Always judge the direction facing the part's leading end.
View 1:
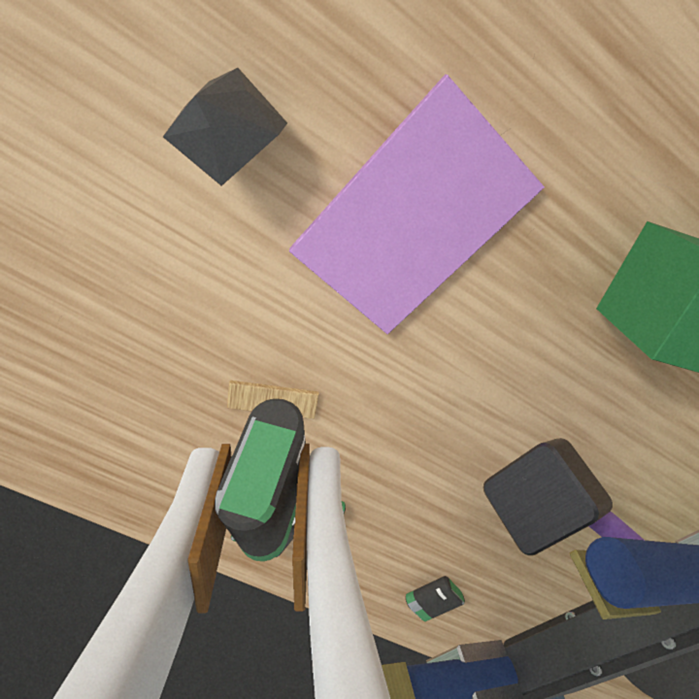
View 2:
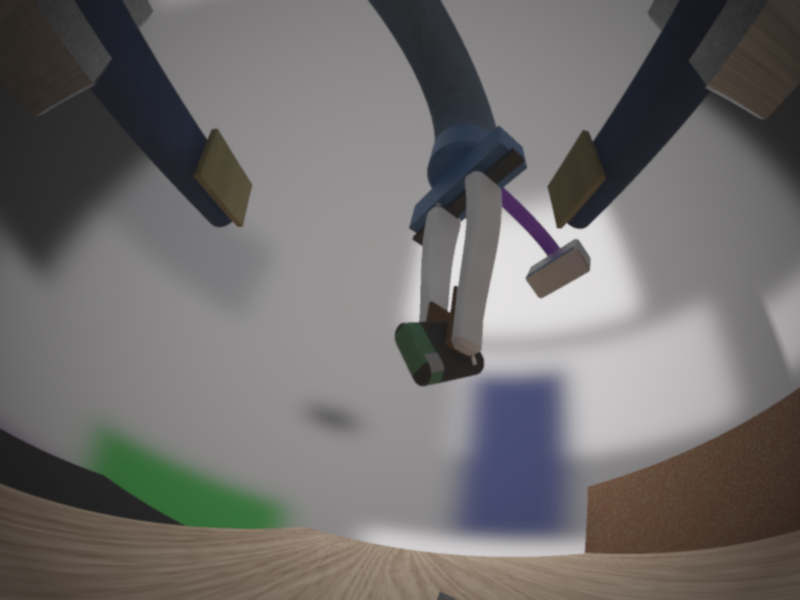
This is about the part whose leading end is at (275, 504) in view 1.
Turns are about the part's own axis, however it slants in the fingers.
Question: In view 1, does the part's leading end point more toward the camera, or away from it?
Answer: away
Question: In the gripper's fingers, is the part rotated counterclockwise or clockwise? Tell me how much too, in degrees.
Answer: counterclockwise, 17 deg
